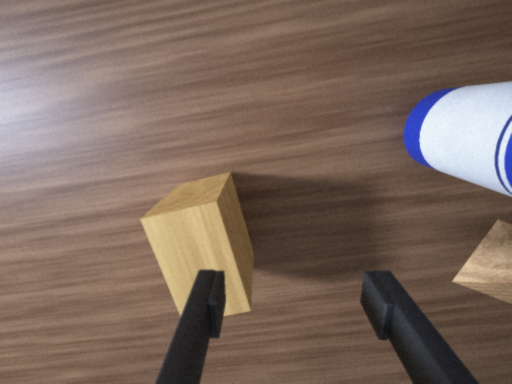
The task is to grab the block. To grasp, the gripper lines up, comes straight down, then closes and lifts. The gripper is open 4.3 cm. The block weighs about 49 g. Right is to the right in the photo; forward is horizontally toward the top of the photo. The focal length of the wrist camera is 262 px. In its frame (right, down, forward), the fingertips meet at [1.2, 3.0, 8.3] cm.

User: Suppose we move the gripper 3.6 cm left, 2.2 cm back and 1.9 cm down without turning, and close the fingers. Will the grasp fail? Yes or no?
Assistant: Yes

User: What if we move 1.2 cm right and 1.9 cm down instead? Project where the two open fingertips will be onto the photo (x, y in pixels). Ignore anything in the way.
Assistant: [262, 254] and [375, 254]

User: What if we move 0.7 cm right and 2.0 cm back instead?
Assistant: [248, 336] and [375, 337]

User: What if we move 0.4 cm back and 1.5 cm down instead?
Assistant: [231, 269] and [346, 270]

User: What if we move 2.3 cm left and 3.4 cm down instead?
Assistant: [183, 236] and [280, 236]

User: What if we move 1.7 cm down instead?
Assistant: [231, 256] and [344, 256]

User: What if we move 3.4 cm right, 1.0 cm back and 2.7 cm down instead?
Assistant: [314, 264] and [417, 265]

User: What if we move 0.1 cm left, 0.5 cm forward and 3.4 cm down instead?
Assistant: [233, 227] and [333, 227]
